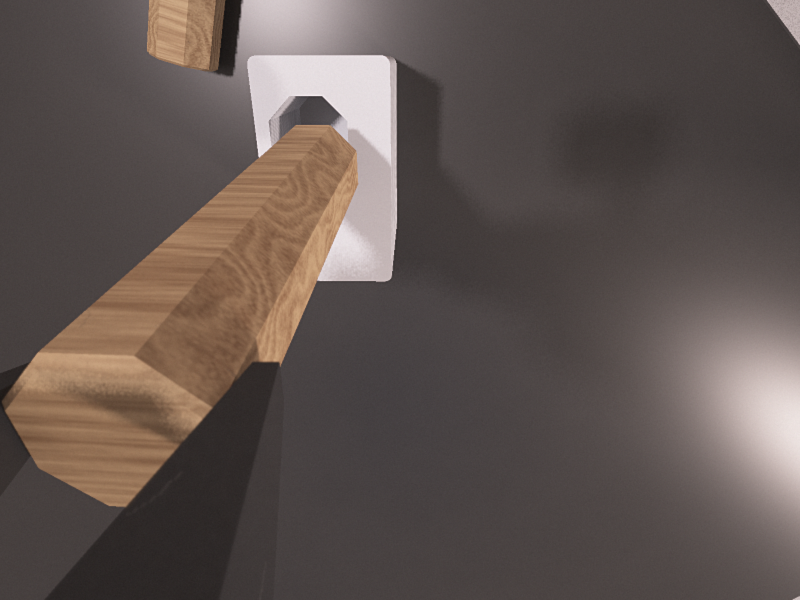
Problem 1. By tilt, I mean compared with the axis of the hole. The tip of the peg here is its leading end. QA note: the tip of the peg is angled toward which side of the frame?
Right
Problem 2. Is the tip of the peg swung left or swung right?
It's swung right.
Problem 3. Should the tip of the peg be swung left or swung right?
It should be swung left.
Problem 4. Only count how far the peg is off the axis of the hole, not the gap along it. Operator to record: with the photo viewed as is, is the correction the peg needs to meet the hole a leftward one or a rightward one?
Leftward
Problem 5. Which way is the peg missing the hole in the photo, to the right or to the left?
It's missing it to the right.
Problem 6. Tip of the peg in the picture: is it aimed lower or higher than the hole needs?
higher
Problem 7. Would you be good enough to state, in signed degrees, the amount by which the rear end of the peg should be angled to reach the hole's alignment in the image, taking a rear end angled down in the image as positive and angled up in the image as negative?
-5°
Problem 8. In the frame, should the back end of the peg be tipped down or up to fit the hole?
up
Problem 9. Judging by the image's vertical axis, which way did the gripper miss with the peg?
Down
